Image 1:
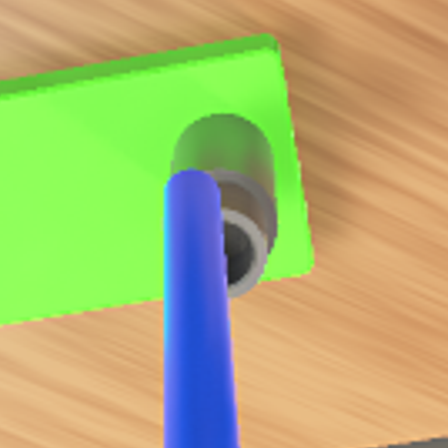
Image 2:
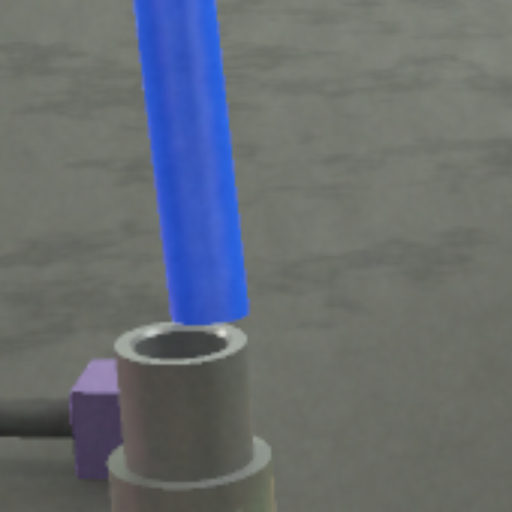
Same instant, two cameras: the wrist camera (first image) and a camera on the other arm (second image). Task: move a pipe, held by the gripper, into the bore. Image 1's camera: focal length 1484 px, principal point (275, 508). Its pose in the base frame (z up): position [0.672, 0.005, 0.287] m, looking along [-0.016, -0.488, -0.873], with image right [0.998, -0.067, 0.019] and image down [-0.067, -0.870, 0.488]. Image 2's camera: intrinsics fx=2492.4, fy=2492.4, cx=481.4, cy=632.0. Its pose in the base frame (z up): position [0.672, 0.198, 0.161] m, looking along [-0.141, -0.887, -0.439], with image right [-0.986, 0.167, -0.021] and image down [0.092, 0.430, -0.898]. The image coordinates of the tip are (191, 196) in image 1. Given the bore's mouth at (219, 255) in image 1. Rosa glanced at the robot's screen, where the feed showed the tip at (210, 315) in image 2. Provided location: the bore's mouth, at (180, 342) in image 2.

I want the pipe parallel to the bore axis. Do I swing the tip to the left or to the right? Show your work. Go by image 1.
Tip at (191, 196)
50 mm back along its center line: (198, 363)
If it were straight, that would be at (178, 325)
The difference has a component of 21.7 px to the right
At about 8.43 px/mm, that's 21.7 / 8.43 = 2.6 mm
Its back end leans asin(2.6 / 50) = 3° that way, so its tip points to the left
So: Right
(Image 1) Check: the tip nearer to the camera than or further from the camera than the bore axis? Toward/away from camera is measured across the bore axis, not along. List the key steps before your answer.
Image 1: tip at (191, 196), bore at (219, 255)
Image 2: tip at (210, 315), bore at (180, 342)
Let g be the gap along the axis, d the offset away from image 1's camera, and s the offset to the right in image 1
s ≈ -4.8 mm
In image 1 it looks -8.4 mm out along the axis: 0.33 g + 0.94 d + 0.03 s = -8.4
In image 2 it looks 2.6 mm out along the axis: 0.94 g + 0.33 d + 0.04 s = 2.6
Solving: g = 6.9 mm, d = -11.2 mm
So: Nearer
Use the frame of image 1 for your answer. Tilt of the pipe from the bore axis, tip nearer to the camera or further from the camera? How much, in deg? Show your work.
If it were straight, the pipe would be seen about 17° from end-on
It's seen about 23° from end-on
Its back end leans 23 - 17 = 6° further from the camera, so its tip points nearer to the camera
So: Nearer, 6 degrees
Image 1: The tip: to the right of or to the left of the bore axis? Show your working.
Tip at (191, 196), bore at (219, 255)
Gap along the axis ≈ 6.8 mm
Pushed straight in, it lands at (192, 182)
Its miss has a component of 31.2 px to the left
Scale that way ≈ 6.54 px/mm
Offset = 31.2 / 6.54 = 4.8 mm
So: Left
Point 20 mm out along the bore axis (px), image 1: (217, 302)
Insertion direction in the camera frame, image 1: [-0.02, -0.49, 0.87]
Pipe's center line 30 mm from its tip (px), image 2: (178, 33)
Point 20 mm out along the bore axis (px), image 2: (167, 169)
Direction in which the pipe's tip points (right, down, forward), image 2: [0.07, 0.93, 0.35]
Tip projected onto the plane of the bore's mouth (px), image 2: (214, 375)
